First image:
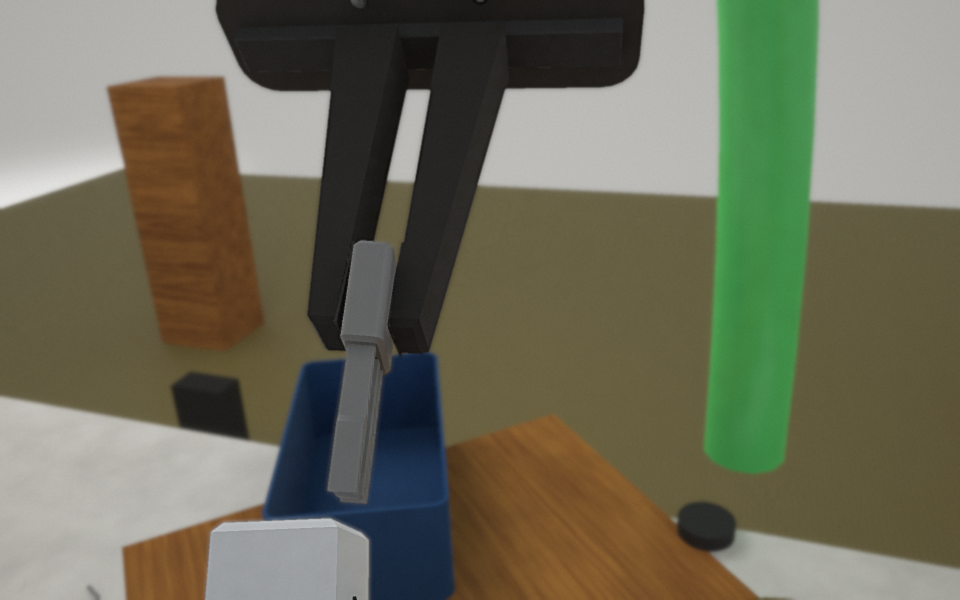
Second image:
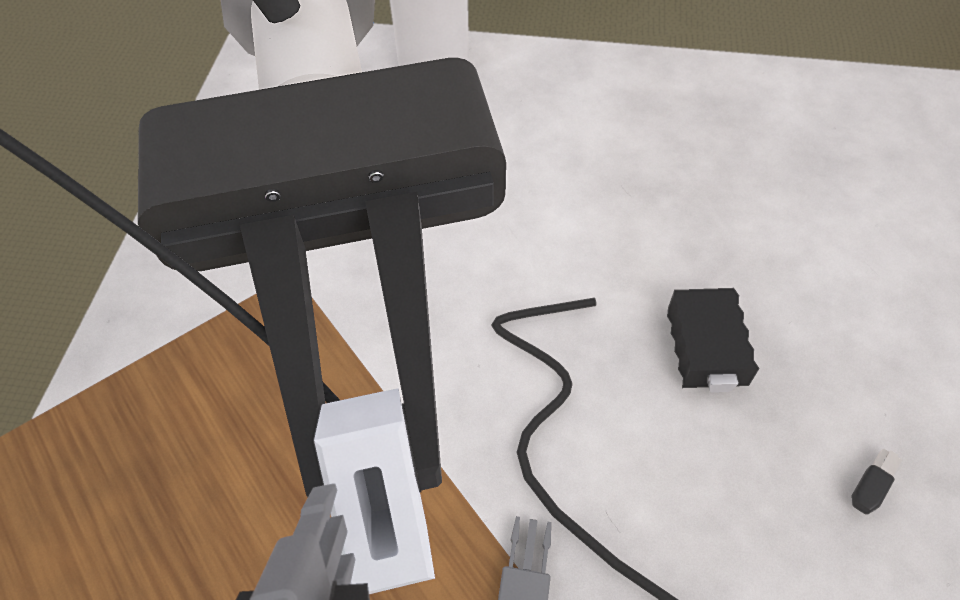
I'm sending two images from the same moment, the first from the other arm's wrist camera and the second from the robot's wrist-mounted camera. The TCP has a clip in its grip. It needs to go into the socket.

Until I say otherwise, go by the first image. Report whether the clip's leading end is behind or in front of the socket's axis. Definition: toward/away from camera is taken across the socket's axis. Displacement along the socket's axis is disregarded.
In front
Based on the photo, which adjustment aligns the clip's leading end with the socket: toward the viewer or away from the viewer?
Away
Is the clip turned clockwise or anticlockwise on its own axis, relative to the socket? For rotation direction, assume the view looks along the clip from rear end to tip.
Anticlockwise
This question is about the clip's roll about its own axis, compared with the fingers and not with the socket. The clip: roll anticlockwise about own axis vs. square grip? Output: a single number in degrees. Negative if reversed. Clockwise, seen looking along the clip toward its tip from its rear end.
+9
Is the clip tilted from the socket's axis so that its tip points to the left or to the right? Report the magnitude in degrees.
Left, 6°
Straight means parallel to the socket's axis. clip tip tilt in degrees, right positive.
-6
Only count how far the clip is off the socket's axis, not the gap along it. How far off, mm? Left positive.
-9 mm
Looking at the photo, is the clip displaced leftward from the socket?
No
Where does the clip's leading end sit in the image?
(348, 497)
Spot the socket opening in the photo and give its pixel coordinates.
(300, 528)
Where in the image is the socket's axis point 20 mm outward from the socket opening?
(304, 429)
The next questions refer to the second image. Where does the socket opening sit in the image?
(376, 513)
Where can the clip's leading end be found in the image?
(334, 524)
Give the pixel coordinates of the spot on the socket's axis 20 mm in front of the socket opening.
(376, 551)
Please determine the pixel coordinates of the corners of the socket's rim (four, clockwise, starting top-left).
(352, 471), (380, 465), (399, 555), (372, 561)
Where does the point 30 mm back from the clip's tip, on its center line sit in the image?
(311, 594)
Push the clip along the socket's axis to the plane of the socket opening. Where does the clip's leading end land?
(335, 515)
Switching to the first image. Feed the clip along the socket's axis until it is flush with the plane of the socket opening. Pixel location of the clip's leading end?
(347, 525)
